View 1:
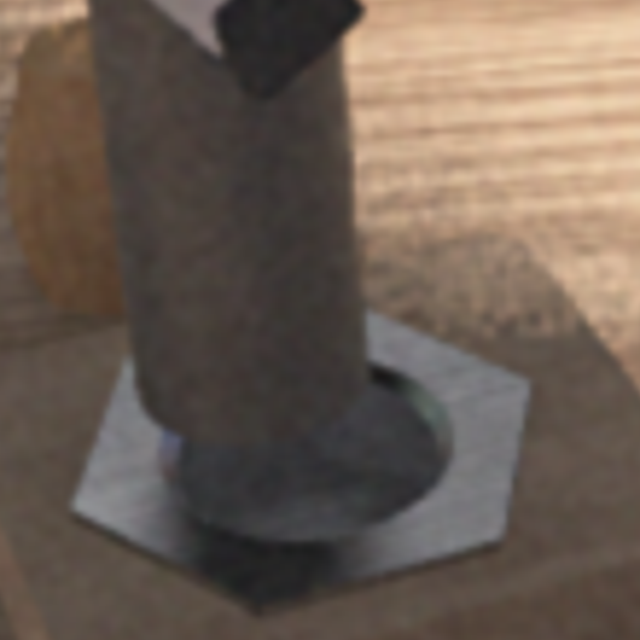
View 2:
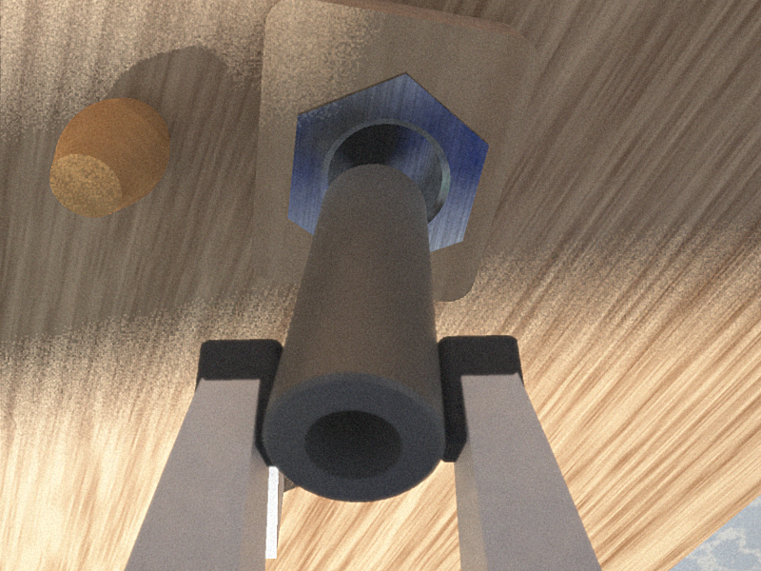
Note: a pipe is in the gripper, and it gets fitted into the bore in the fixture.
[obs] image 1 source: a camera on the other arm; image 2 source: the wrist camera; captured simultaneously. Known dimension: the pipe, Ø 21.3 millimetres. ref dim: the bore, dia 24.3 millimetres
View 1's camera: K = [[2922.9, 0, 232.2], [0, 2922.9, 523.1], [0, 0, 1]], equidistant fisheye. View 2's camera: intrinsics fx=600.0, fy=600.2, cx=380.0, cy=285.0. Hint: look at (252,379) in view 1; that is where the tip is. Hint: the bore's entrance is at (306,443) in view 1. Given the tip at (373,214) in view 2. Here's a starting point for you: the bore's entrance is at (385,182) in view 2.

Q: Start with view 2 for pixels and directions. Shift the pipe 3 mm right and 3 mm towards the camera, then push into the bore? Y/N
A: No. Swing the pipe's rear end 4 deg right, pivoting on its tip. Then make that move, and slide it straight in.
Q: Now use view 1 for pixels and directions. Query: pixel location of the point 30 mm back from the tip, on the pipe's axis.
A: (222,85)
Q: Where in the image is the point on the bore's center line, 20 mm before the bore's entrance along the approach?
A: (292,265)
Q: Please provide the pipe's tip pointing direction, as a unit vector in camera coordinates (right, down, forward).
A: [0.09, 0.81, 0.59]
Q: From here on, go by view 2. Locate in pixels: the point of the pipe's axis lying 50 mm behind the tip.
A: (359,378)
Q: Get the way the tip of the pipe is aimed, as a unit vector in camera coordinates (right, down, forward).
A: [0.03, -0.53, 0.84]
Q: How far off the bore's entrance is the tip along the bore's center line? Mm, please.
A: 7 mm
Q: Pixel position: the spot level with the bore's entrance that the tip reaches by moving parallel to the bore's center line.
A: (372,198)
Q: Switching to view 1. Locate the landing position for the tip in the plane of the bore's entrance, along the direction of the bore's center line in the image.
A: (258,442)
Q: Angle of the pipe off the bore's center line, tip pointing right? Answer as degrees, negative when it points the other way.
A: 1
